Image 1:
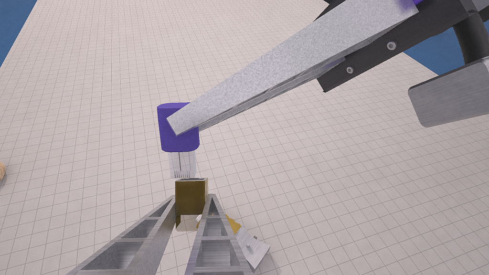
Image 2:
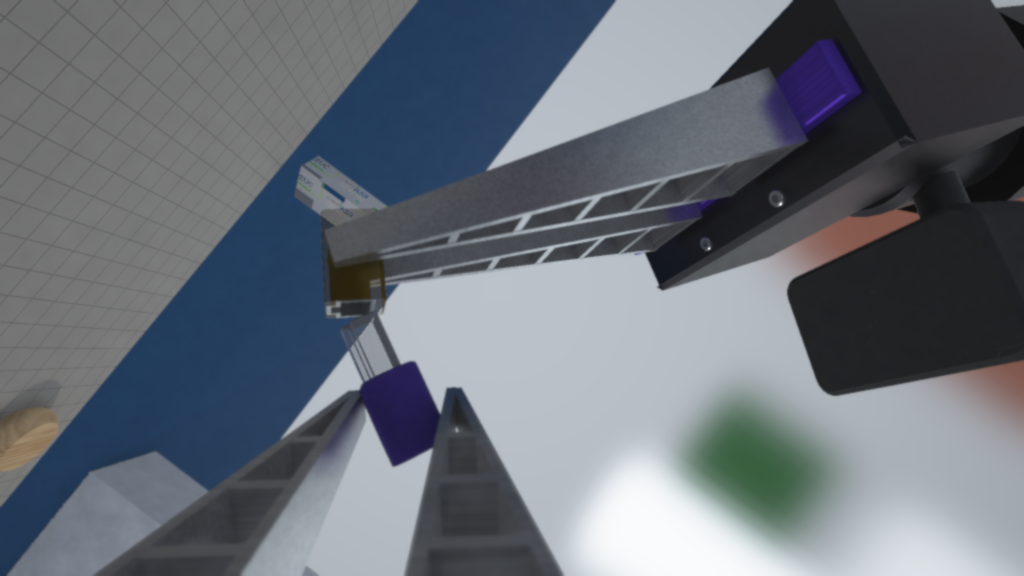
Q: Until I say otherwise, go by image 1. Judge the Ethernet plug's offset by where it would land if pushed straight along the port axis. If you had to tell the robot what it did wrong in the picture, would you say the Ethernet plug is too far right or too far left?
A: I'd say it's too far left.

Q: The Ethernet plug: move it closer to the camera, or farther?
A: Farther

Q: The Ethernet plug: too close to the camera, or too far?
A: Too close

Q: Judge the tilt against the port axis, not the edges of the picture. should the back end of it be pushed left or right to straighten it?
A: right

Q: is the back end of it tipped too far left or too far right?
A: left

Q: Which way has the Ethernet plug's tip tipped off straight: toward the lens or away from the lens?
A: Away from the lens, by 19°.
